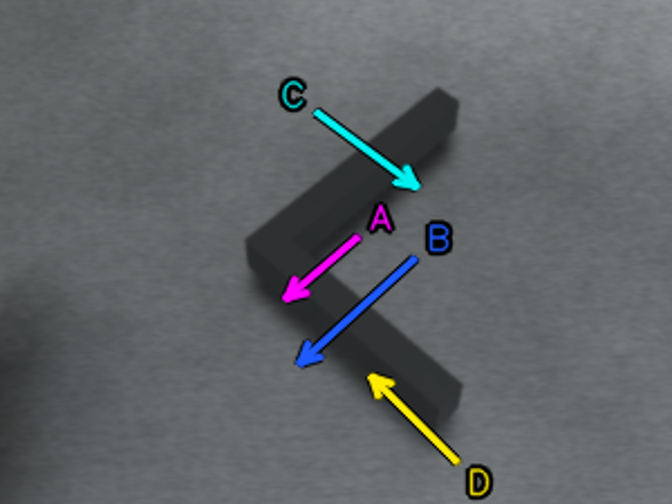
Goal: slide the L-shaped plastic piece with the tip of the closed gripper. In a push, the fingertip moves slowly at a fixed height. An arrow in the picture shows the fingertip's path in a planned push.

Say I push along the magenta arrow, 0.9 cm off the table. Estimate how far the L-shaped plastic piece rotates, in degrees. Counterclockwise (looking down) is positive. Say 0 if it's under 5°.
0
